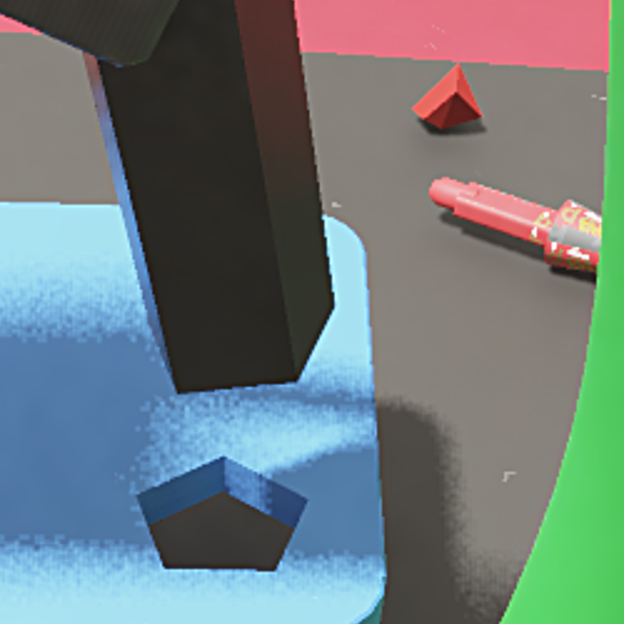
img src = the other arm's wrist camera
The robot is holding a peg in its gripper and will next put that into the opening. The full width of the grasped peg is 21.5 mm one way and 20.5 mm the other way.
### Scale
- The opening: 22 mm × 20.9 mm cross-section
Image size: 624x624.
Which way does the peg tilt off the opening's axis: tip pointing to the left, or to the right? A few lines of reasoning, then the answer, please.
Tip at (241, 339)
30 mm back along its center line: (194, 100)
If it were straight, that would be at (247, 96)
The difference has a component of 52.6 px to the left
At about 10.1 px/mm, that's 52.6 / 10.1 = 5.2 mm
Its back end leans asin(5.2 / 30) = 10° that way, so its tip points to the right
=> Right
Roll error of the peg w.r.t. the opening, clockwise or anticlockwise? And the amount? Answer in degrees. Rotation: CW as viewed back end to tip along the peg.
Clockwise, 2°
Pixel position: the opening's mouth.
(221, 516)
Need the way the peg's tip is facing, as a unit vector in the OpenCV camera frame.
[0.16, 0.68, 0.72]
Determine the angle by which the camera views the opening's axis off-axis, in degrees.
46°
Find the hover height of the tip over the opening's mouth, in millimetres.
27.8 mm
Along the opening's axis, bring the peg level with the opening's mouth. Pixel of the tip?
(236, 518)
